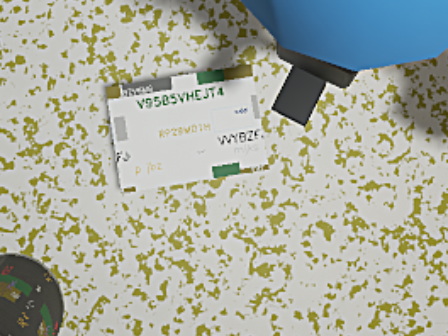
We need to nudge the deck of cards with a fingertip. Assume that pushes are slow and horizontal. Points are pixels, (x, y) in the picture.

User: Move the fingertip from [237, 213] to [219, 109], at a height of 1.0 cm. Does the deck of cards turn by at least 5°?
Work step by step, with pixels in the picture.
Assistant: In the picture, it goes mostly up.
The center of mass is at [186, 127].
The push's line passes right of the center of mass.
Pushing up, right of the center of mass, turns it counterclockwise.
Answer: Yes
